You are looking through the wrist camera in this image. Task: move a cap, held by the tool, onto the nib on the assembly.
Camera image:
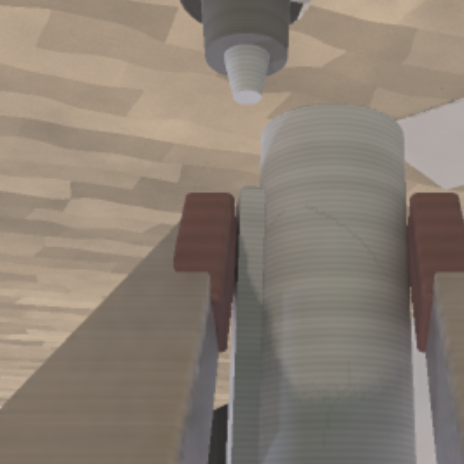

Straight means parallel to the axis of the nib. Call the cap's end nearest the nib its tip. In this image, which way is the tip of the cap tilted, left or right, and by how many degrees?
Right, 3 degrees
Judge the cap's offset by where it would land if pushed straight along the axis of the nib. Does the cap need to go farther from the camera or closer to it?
Farther from the camera, by 6 mm.
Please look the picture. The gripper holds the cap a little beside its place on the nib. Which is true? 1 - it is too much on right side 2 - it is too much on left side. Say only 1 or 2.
1
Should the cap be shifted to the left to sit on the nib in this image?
Yes
